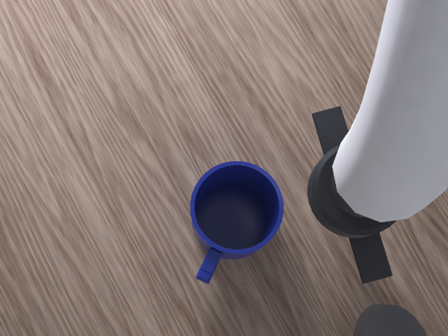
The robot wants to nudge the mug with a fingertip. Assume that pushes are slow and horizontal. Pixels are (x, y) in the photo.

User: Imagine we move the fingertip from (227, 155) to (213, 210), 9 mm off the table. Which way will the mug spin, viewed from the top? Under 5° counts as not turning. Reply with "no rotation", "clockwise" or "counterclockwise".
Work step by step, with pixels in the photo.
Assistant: In the photo, it goes mostly down.
The center of mass is at (230, 220). Projected to the push's height, it's at (229, 224).
The push's line passes left of the center of mass.
Pushing down, left of the center of mass, turns it counterclockwise.
Answer: counterclockwise
